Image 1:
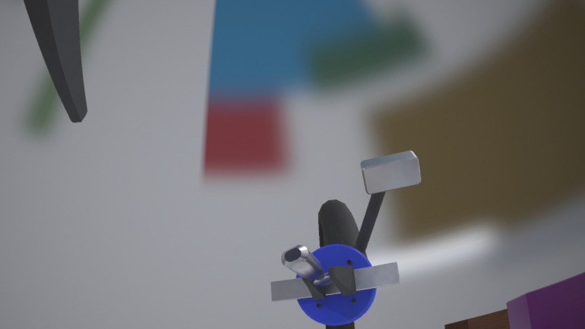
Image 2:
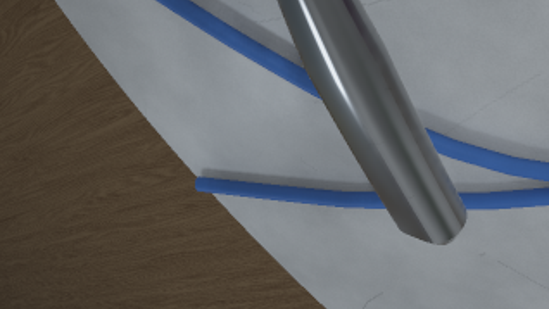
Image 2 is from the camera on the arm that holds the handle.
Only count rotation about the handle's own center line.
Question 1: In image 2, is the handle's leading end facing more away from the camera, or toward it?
away

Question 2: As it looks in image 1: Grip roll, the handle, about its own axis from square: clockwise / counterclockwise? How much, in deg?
counterclockwise, 17°

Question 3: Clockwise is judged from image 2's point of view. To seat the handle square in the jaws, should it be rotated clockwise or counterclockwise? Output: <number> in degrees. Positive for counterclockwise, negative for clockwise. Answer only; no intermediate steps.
17

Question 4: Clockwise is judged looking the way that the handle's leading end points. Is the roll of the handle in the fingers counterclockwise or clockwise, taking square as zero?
clockwise

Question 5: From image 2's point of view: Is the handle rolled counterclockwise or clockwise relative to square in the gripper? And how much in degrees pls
clockwise, 17°
